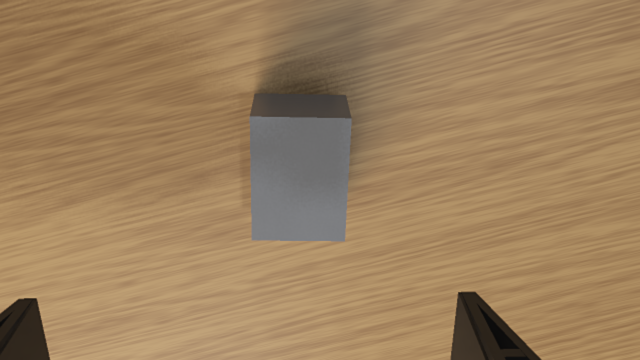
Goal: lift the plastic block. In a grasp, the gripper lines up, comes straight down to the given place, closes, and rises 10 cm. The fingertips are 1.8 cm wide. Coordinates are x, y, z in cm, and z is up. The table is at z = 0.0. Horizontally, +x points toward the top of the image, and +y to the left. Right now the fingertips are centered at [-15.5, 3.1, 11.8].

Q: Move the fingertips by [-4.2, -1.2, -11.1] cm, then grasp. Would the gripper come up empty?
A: Yes

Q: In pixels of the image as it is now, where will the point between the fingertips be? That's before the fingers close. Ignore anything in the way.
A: [305, 237]

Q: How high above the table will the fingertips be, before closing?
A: 0.7 cm

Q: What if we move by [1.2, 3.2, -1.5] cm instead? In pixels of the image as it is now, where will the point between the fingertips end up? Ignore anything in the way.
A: [101, 245]

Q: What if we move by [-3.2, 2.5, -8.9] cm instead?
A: [199, 247]

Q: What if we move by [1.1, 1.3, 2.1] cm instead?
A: [160, 357]

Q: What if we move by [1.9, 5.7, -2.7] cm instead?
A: [3, 193]

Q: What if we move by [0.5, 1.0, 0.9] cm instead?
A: [192, 341]
